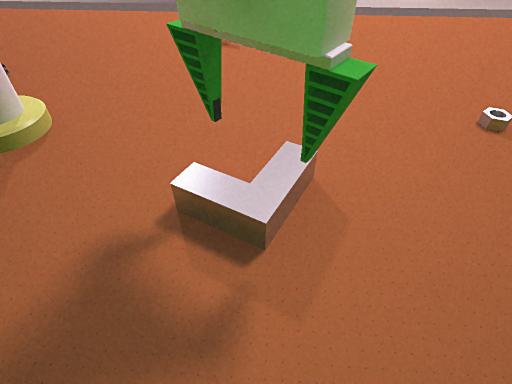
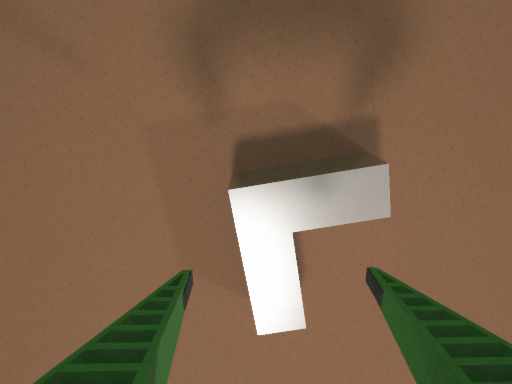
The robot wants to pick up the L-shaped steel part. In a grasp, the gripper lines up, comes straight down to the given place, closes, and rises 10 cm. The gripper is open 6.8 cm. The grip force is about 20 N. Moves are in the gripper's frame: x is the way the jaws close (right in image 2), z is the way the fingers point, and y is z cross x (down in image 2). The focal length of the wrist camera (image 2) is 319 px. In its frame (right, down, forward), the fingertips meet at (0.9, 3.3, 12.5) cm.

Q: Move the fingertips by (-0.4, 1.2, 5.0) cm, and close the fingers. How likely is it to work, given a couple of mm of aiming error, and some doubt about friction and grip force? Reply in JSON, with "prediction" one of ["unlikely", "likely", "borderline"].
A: {"prediction": "borderline"}
